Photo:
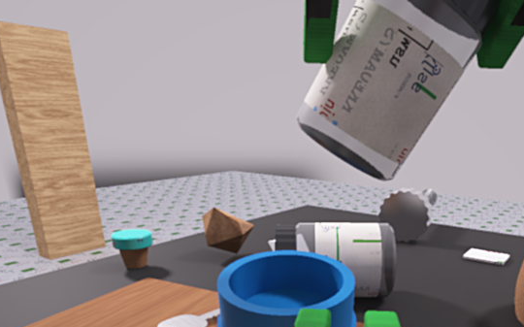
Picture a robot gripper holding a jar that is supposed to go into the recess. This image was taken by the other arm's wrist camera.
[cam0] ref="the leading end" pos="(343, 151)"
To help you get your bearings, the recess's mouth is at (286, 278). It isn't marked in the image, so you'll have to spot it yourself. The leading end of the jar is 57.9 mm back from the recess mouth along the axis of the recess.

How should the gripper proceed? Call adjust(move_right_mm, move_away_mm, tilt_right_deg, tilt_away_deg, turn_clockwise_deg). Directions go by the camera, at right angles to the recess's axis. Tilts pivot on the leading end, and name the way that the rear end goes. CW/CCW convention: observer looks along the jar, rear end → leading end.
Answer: adjust(-24.1, -3.5, -29, -2, 0)
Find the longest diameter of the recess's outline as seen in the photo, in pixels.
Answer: 115 px
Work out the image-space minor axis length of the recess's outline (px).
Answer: 54 px
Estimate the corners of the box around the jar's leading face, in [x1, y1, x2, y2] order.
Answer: [298, 123, 386, 180]
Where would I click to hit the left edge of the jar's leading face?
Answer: (297, 123)
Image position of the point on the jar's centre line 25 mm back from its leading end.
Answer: (376, 95)
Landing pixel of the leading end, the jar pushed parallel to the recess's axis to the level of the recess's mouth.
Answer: (337, 275)
